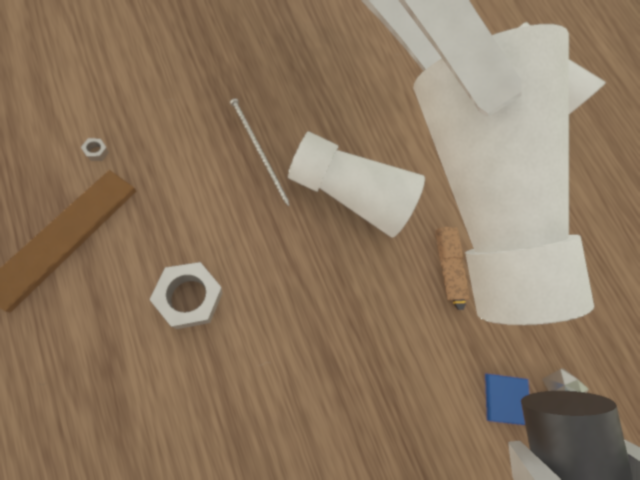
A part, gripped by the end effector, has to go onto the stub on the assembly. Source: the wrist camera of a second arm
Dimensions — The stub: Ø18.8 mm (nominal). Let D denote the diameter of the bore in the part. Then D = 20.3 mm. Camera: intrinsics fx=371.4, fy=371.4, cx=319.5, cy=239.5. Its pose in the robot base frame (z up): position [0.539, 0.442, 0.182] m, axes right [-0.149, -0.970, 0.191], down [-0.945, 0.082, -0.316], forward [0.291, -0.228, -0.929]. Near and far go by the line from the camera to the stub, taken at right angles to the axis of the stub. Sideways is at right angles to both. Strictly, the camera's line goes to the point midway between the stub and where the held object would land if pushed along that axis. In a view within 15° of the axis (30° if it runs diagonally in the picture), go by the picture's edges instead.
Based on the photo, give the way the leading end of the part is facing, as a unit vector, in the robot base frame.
[-0.96, -0.10, -0.28]

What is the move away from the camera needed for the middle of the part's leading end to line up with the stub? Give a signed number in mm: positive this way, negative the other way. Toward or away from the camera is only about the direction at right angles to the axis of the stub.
-2.2

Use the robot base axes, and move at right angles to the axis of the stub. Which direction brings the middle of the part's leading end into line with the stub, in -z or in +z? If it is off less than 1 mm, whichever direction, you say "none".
+z

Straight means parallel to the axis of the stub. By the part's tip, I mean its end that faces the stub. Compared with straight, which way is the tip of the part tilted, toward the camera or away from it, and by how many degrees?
Away from the camera, 9°

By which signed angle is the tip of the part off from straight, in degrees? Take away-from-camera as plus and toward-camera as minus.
+9°

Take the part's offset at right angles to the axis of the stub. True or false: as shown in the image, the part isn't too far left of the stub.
False

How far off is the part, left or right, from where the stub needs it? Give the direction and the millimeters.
3.3 mm left

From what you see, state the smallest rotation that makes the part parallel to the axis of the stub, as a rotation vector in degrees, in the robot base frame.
[1, 7, -6]

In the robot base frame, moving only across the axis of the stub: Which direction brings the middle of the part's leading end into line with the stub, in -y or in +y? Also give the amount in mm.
-y, 1.0 mm

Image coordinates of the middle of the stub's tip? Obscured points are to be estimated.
(565, 401)

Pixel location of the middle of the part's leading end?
(531, 310)

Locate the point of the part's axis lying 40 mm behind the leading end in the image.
(501, 152)

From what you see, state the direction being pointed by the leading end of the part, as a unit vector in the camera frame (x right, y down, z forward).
[0.19, 0.98, 0.00]

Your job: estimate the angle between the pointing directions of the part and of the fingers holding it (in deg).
21 deg

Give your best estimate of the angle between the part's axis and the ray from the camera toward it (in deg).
75 deg

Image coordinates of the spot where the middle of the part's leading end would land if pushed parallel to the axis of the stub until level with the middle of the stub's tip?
(549, 398)

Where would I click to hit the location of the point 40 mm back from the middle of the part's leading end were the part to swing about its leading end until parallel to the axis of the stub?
(501, 157)
